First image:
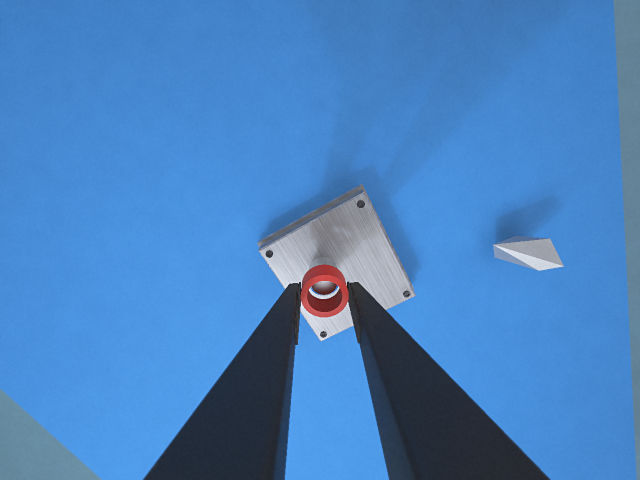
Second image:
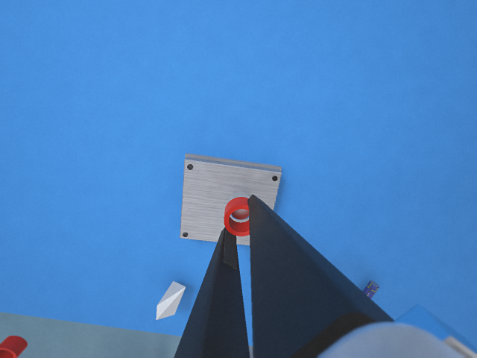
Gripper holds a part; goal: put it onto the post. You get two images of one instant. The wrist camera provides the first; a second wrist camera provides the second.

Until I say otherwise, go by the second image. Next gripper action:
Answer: It's lined up and straight, so push it straight on.
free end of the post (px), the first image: (324, 283)
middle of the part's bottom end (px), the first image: (323, 284)
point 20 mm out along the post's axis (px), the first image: (325, 300)
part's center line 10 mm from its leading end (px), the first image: (324, 293)
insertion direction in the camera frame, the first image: [-0.03, -0.33, 0.94]
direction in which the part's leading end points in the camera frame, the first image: [-0.03, -0.32, 0.95]
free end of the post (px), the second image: (240, 211)
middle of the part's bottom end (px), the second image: (241, 211)
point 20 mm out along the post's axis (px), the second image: (241, 224)
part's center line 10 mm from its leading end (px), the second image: (241, 218)
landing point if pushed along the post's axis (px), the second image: (240, 210)
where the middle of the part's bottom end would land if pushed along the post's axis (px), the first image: (323, 283)

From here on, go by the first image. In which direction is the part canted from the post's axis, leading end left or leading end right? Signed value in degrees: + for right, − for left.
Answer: 0
